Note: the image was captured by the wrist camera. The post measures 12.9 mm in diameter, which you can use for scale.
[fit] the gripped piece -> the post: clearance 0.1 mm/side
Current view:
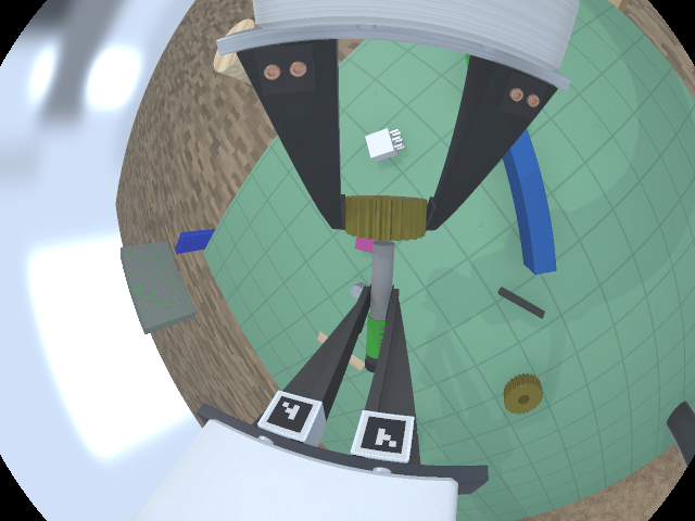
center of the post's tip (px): (383, 243)
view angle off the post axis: 76°
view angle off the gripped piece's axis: 79°
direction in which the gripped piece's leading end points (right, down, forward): [0.00, 0.95, 0.31]
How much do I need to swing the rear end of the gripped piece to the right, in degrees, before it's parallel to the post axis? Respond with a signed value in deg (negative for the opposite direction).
0
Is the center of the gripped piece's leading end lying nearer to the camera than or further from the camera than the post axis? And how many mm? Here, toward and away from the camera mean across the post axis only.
Hard to tell from this view: probably between 11.0 mm nearer and 1.0 mm further. I'd look again from closer, or from another side.
